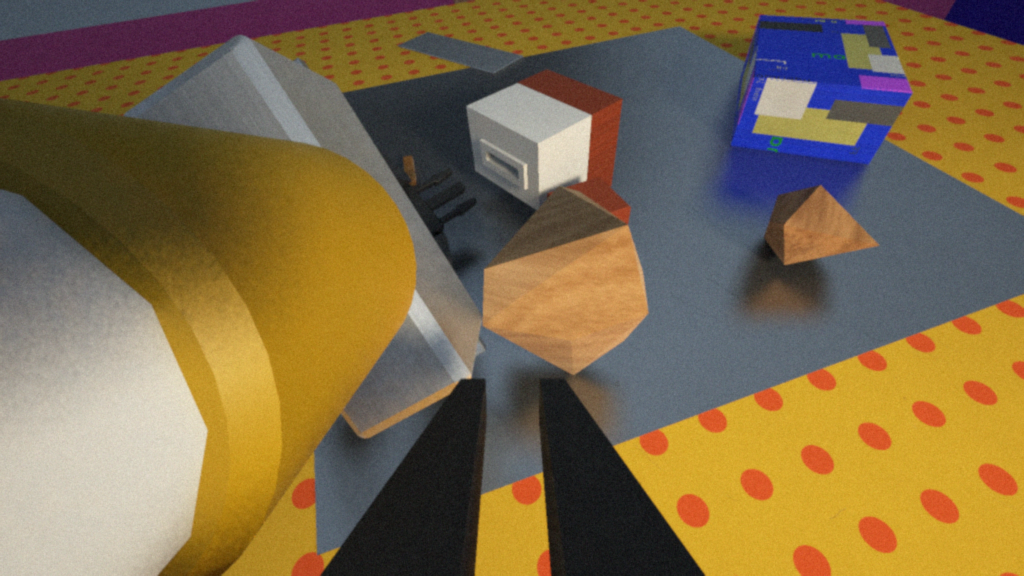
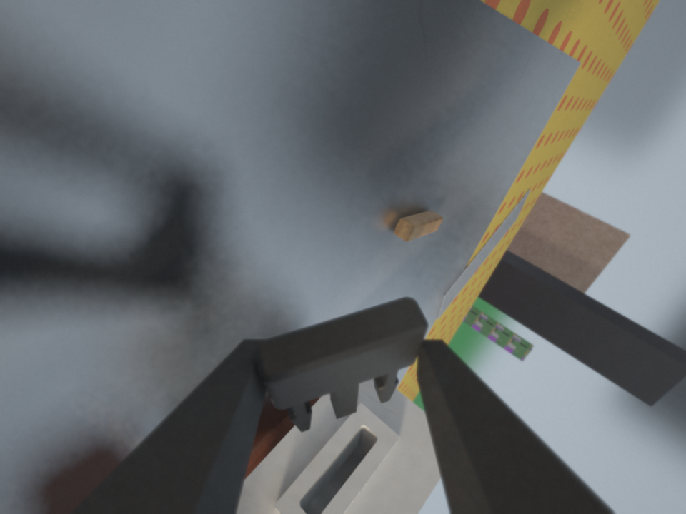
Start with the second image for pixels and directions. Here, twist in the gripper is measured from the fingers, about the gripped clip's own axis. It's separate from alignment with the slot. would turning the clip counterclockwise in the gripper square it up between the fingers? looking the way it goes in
no
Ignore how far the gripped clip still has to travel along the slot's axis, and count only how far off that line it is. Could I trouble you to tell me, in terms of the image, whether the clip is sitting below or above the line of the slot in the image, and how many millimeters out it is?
Above, 10 mm
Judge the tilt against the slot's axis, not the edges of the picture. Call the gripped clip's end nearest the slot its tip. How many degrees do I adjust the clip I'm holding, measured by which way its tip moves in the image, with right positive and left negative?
-2°
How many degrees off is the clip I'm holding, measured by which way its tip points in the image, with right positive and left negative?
2°
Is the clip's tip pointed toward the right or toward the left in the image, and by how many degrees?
Toward the right, 2°
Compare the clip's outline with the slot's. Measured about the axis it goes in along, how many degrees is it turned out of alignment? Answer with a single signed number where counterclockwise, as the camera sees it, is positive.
-30 degrees
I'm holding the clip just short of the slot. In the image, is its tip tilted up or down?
Up
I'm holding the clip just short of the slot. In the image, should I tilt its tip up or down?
Down
